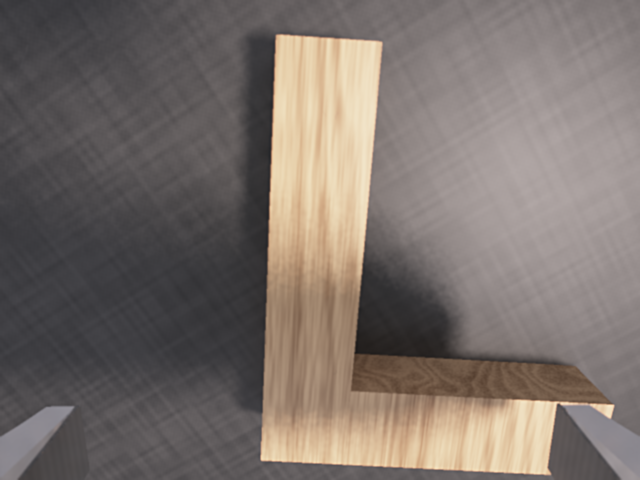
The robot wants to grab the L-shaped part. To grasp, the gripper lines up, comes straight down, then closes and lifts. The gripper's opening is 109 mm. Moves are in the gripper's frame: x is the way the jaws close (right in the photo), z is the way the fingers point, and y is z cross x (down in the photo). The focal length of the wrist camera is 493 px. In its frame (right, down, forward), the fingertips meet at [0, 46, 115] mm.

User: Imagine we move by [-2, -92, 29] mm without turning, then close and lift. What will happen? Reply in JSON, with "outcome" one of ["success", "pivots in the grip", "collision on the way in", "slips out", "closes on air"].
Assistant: {"outcome": "success"}
